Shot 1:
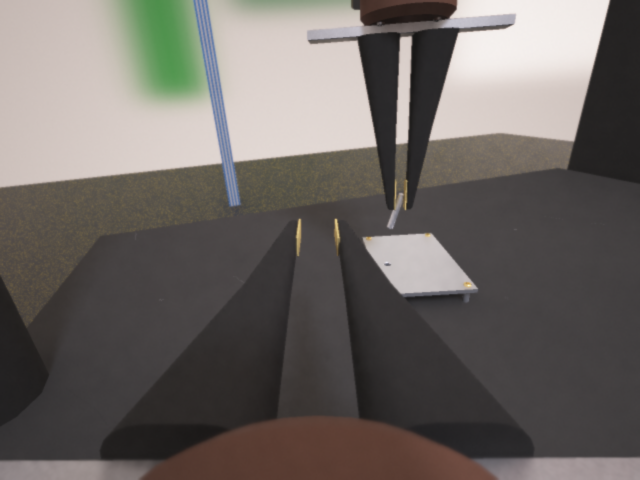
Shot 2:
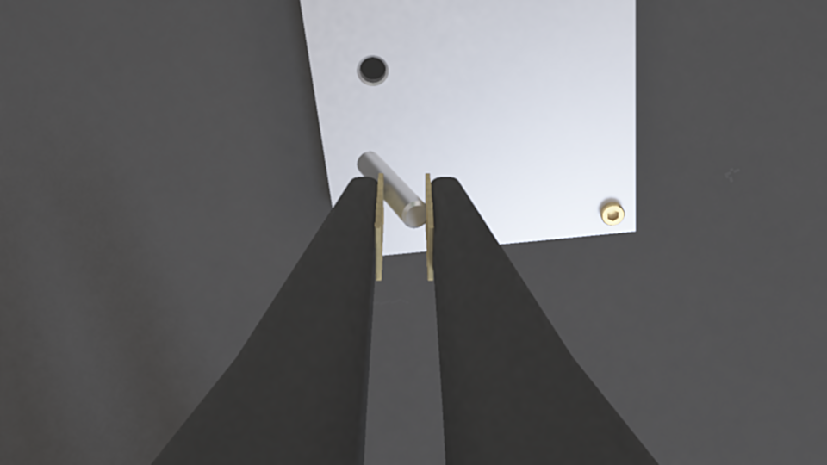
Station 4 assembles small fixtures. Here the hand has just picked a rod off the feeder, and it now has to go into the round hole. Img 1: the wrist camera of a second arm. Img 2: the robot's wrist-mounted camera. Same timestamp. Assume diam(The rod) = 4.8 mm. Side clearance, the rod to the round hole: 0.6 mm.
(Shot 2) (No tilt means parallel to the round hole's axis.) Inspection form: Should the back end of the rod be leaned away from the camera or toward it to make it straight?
The back end should be leaned 6° away from the camera.
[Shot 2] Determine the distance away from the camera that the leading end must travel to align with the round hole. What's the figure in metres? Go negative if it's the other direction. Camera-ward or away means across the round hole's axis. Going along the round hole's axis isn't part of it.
-0.007
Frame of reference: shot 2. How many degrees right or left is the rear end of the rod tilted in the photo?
17° right.
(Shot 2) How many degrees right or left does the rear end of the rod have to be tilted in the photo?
17° left.
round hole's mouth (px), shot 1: (387, 264)
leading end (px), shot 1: (389, 227)
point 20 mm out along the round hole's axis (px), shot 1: (388, 243)
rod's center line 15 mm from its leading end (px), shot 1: (396, 210)
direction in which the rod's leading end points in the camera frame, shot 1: [-0.26, 0.89, 0.37]
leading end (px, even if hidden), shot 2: (368, 162)
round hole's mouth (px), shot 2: (372, 70)
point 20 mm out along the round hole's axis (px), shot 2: (369, 99)
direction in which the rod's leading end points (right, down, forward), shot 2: [-0.31, -0.37, 0.87]
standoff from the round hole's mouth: 0.037 m
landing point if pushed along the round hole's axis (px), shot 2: (373, 100)
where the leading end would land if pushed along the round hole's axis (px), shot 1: (388, 267)
